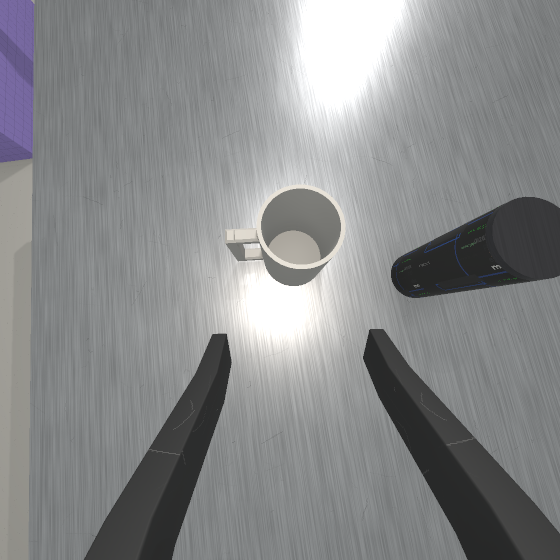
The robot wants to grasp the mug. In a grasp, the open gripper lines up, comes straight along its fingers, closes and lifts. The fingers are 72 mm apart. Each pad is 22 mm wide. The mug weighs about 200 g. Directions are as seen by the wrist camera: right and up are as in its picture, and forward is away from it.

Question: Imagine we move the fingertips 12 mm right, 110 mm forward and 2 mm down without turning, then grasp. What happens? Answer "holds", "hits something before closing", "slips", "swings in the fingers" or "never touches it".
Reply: never touches it

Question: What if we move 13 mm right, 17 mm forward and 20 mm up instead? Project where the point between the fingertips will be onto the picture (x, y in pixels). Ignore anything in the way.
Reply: (317, 305)

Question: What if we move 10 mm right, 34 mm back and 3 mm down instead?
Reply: (330, 380)

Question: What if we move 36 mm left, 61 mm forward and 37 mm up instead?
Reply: (246, 277)

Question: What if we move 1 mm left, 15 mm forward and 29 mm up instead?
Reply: (294, 289)
